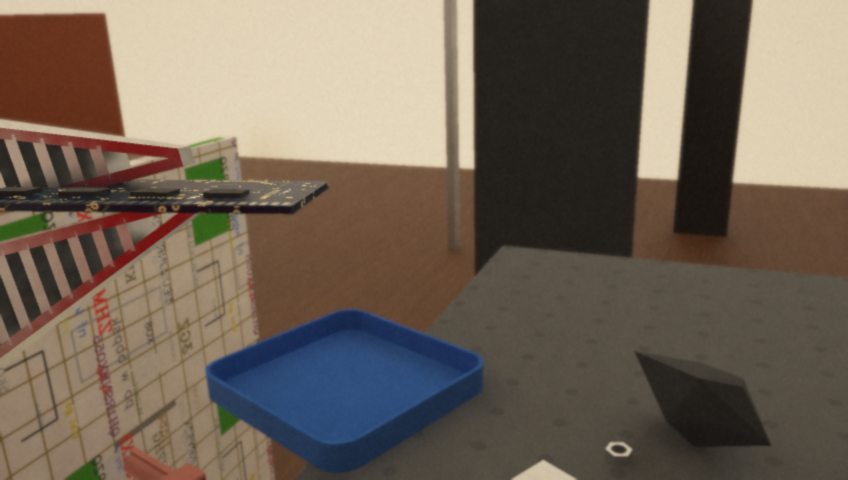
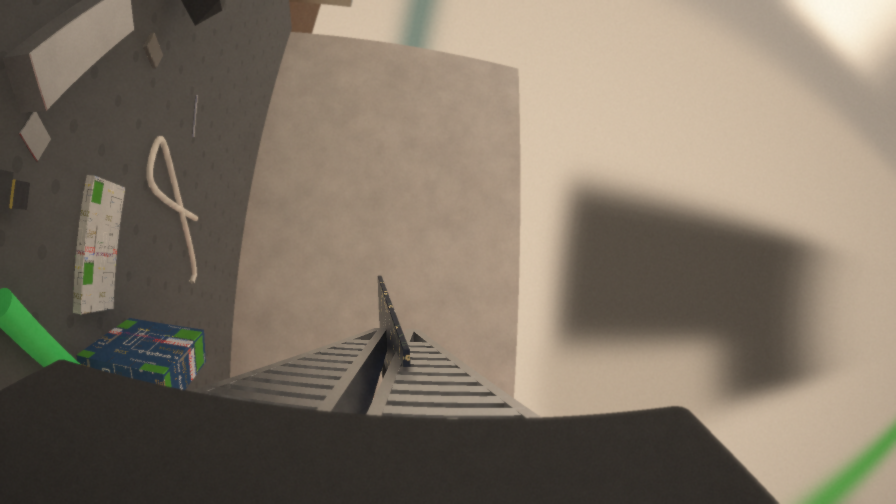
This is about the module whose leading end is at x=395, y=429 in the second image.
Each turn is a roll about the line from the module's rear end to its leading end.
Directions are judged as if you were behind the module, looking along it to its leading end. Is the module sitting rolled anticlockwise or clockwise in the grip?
Anticlockwise
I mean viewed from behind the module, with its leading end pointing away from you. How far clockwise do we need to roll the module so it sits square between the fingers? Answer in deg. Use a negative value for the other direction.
+15
